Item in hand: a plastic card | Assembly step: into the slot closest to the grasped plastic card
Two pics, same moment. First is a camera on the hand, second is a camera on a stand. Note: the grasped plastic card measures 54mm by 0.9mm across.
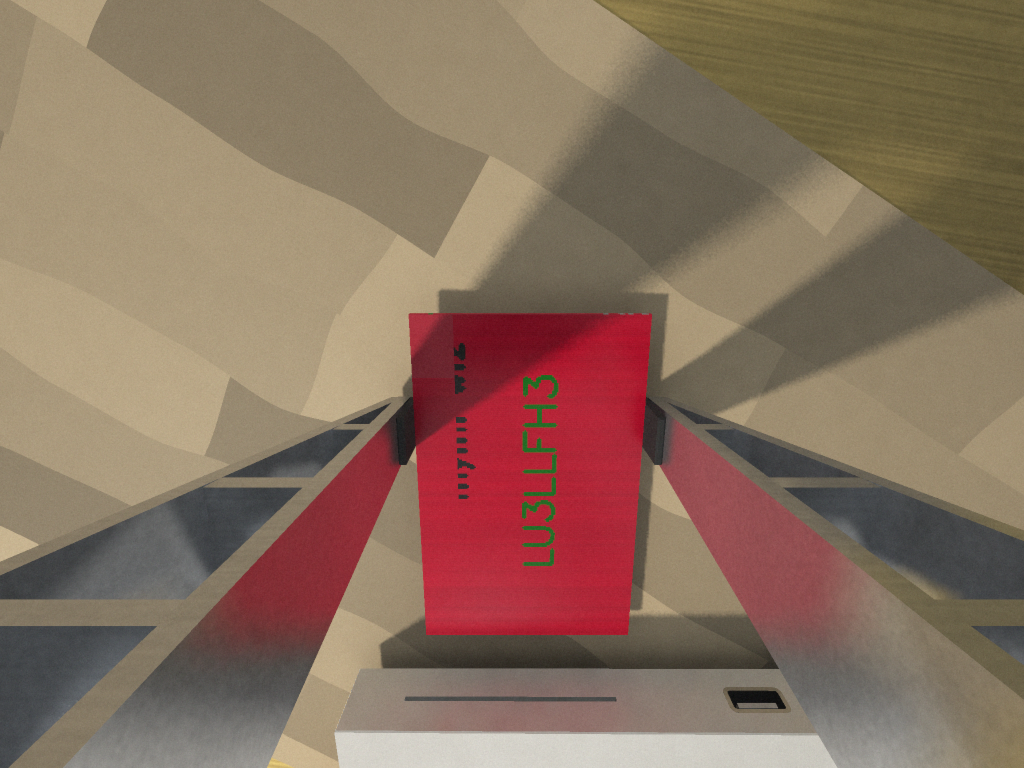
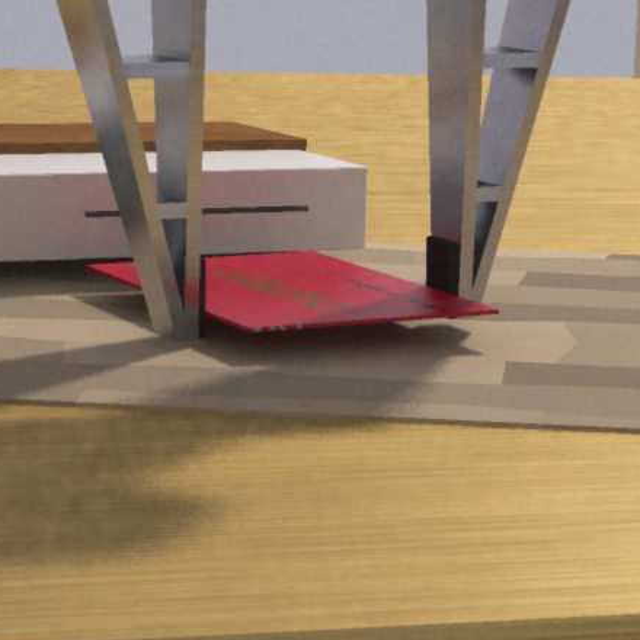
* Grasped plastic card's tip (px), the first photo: (527, 634)
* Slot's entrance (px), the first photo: (509, 698)
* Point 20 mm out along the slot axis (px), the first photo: (507, 634)
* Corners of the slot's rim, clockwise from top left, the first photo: (409, 696), (611, 697), (612, 701), (408, 700)
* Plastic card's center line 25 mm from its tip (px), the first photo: (527, 553)
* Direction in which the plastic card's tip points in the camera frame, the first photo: [0.00, 0.97, 0.26]
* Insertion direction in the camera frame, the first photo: [0.02, 0.97, 0.26]
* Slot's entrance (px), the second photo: (199, 211)
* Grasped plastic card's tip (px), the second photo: (201, 259)
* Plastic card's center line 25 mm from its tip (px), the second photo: (248, 275)
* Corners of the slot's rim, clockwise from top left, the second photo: (89, 211), (304, 205), (304, 211), (89, 217)
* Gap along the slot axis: 11.7 mm
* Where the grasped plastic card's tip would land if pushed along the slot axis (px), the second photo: (179, 252)
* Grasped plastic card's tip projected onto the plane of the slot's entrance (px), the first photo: (527, 670)
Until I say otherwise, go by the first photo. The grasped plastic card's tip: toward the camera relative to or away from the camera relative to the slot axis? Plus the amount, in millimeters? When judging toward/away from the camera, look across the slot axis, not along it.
8.8 mm away
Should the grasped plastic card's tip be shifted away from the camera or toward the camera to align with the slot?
Toward
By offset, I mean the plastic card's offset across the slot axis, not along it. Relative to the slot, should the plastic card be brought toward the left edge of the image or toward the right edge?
It should be brought toward the left edge.
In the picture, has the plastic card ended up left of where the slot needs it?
No
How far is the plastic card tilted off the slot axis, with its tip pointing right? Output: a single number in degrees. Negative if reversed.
-1
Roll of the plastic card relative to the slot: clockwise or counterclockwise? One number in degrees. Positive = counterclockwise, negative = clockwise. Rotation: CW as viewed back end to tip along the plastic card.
+2
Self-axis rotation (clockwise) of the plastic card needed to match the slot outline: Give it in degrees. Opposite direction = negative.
+2
